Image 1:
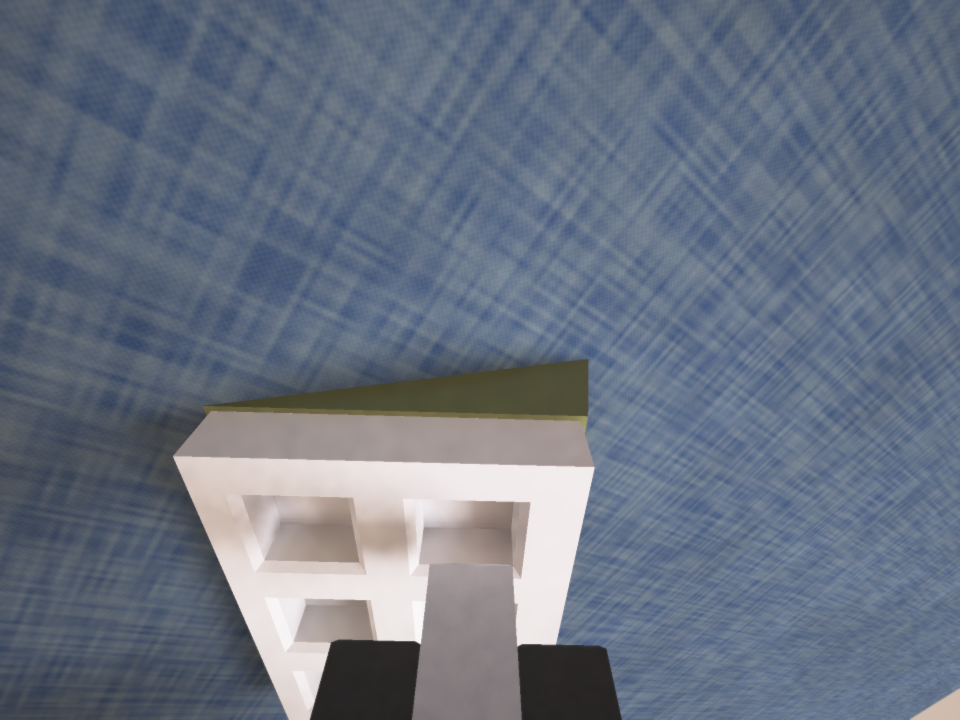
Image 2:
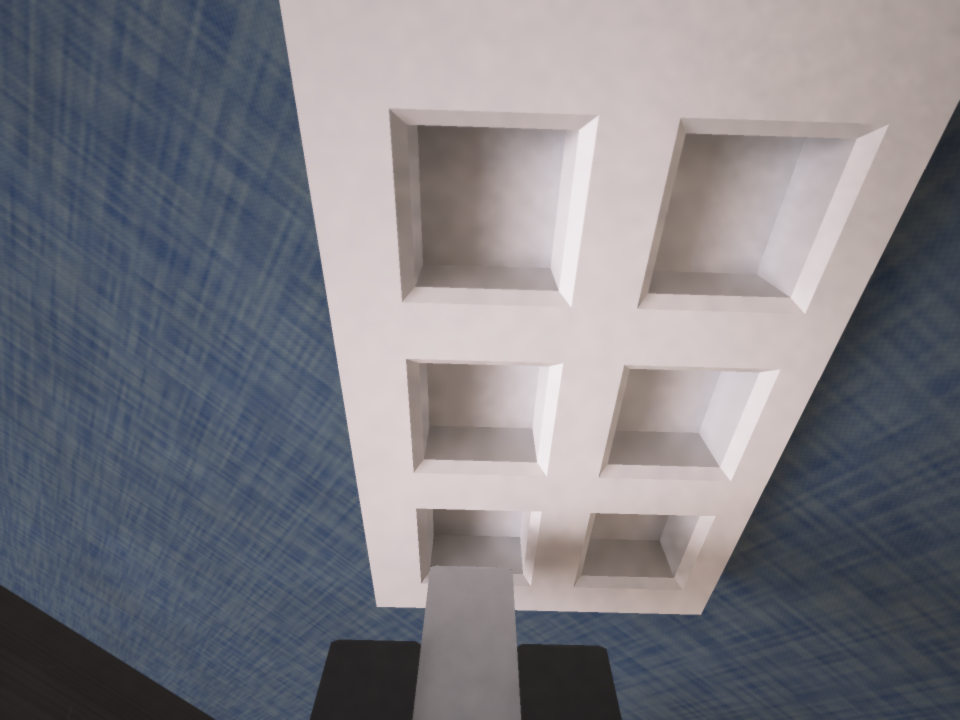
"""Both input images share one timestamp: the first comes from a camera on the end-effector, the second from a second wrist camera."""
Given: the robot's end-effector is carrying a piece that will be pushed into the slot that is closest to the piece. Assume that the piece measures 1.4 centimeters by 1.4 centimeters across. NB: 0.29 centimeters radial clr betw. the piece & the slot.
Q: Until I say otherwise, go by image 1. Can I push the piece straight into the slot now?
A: Yes. It's lined up and straight, so slide it straight in.
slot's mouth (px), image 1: (466, 541)
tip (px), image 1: (470, 584)
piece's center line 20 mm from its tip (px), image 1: (467, 718)
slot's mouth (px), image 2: (477, 550)
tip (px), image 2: (470, 587)
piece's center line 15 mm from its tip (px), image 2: (468, 681)
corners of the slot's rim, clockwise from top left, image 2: (425, 514), (531, 517), (523, 581), (428, 579)
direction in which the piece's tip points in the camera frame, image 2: [0.01, -0.52, 0.86]
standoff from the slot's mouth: 8.3 mm
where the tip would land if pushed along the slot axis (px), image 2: (471, 547)
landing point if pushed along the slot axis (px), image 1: (471, 544)
